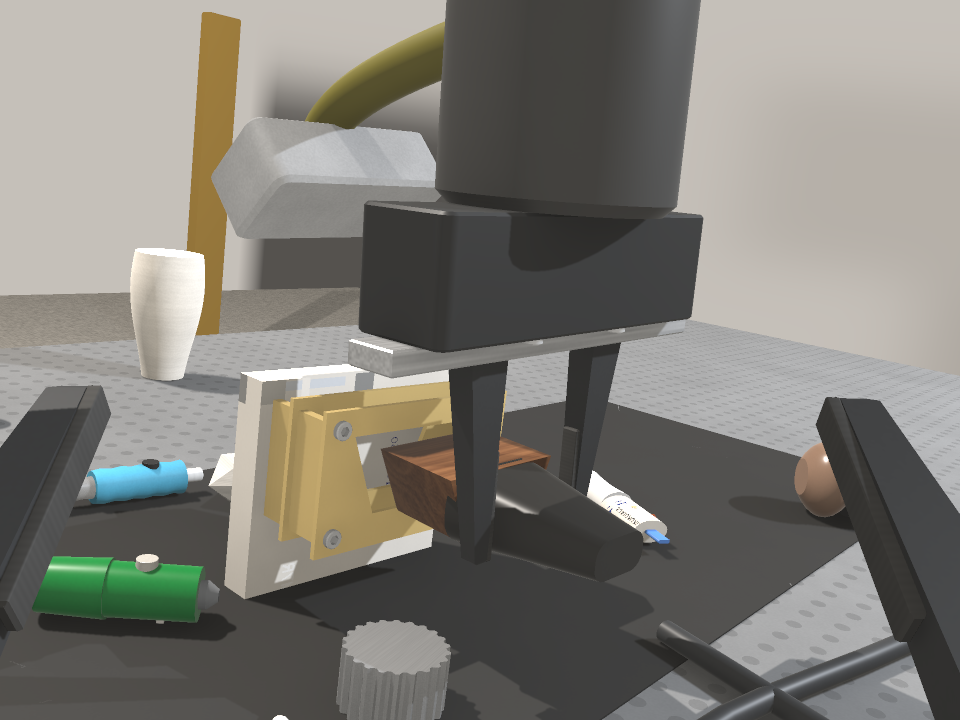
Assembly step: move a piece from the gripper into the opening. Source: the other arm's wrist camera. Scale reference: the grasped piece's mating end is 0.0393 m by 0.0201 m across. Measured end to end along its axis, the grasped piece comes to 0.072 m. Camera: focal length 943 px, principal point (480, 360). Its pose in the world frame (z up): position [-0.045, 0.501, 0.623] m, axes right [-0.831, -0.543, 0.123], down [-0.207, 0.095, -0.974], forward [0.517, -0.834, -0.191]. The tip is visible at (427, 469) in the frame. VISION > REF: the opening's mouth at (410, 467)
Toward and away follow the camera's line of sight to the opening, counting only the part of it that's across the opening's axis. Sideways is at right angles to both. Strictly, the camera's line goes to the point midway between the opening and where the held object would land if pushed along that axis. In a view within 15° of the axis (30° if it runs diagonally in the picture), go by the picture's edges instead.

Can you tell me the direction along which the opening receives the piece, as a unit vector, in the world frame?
[0.98, -0.17, 0.00]
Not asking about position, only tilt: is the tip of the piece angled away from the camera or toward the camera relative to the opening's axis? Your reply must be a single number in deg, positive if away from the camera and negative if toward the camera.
2
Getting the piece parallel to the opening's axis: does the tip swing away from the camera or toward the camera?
toward
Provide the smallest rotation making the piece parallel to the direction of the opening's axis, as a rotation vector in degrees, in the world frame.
[0, 0, 2]
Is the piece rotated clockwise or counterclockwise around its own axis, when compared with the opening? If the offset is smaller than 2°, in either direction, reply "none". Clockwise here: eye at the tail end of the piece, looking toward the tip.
counterclockwise
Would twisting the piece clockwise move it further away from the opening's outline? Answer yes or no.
No
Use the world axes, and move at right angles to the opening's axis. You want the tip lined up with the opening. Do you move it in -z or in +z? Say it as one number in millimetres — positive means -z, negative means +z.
0.6
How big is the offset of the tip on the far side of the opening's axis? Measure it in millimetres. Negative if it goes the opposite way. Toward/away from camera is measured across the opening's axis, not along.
1.8
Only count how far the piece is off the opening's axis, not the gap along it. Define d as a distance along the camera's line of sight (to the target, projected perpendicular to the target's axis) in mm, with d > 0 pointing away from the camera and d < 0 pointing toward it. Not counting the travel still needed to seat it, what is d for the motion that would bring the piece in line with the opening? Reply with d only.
-1.8
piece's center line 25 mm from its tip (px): (486, 495)
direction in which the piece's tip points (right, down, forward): [-0.69, -0.22, 0.69]
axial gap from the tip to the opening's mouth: 5.1 mm
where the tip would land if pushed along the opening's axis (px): (416, 464)
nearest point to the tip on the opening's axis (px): (422, 472)
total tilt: 2°
